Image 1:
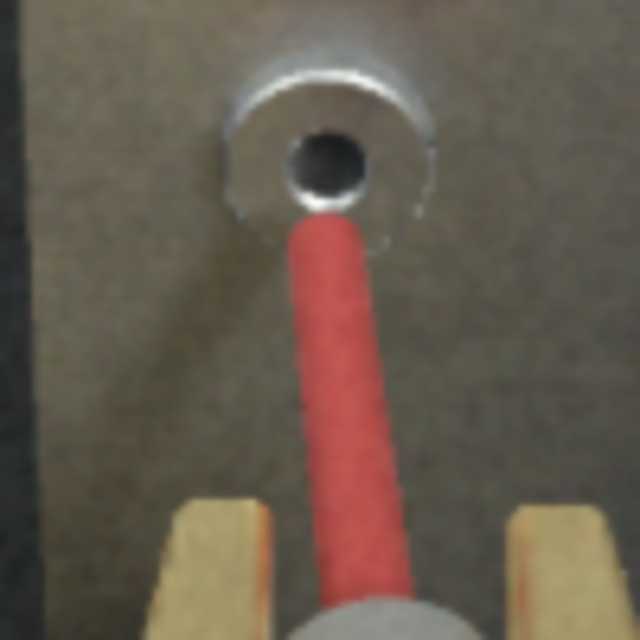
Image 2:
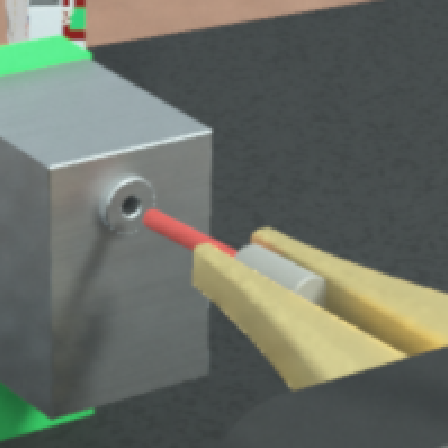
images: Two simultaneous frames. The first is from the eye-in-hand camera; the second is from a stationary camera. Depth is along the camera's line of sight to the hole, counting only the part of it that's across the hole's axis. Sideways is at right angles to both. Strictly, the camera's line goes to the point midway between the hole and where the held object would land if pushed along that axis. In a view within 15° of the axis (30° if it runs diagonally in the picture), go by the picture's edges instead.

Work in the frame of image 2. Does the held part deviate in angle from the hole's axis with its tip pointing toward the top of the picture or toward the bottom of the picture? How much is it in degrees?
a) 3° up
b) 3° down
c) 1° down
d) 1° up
b
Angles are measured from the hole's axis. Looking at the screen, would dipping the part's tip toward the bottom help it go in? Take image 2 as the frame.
No
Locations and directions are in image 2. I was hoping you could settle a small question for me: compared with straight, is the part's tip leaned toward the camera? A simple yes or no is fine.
Yes
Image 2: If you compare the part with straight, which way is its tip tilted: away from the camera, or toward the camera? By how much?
Toward the camera, 4 degrees
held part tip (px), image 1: [325, 247]
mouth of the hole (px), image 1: [327, 169]
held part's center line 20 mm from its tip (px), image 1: [352, 473]
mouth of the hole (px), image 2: [131, 206]
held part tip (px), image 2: [151, 218]
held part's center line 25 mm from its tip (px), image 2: [218, 253]
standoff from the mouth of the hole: 8.5 mm
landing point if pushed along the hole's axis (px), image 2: [131, 206]
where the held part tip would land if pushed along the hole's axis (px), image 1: [327, 167]
